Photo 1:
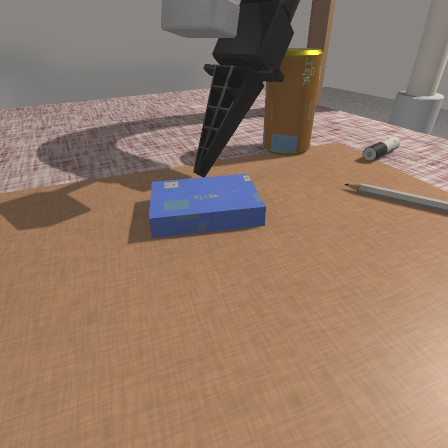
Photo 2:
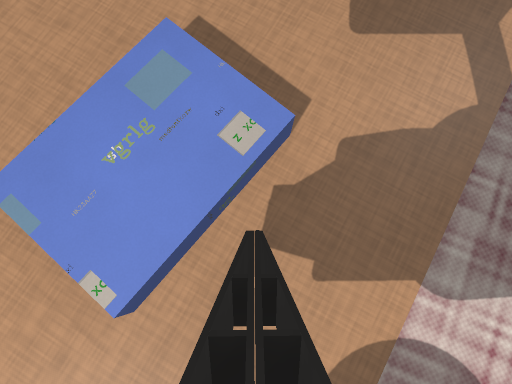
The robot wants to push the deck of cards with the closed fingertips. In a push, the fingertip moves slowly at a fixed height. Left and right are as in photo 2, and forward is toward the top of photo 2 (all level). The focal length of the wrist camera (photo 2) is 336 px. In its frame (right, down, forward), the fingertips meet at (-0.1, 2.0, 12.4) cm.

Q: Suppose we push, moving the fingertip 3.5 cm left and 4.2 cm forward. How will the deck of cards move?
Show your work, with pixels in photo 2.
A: The push goes from (254, 246) to (167, 140).
In photo 2, it goes mostly up.
The center of mass is at (150, 159). Projected to the push's height, it's at (147, 156).
The push's line passes right of the center of mass.
Pushing up, right of the center of mass, turns it counterclockwise.
Answer: It slides, and turns counterclockwise by about 20° (seen from above).
